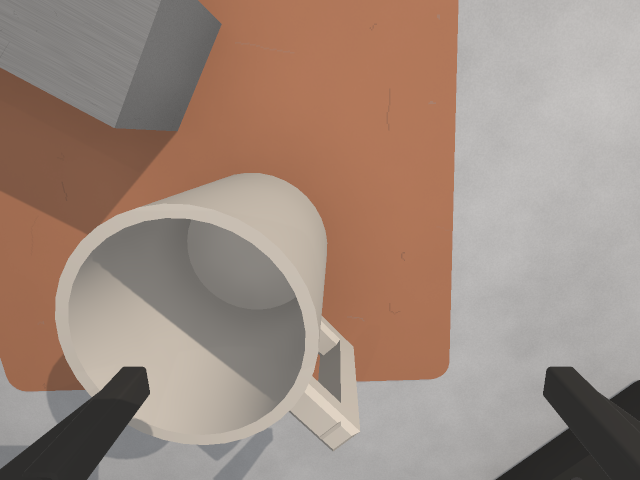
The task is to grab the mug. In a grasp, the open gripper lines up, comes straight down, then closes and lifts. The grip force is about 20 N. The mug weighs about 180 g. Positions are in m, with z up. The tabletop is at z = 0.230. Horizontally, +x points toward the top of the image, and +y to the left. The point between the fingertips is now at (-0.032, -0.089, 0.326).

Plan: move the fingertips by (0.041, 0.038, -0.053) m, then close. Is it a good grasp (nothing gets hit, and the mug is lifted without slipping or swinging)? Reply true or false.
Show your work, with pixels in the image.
Open fingertips: (100, 182) and (362, 176)
Their height above the table: 0.043 m
Way in: clear.
The fingers overlap it by 0.041 m from their tips.
They only catch its edge, so the first finger pushes it aside.
Answer: false
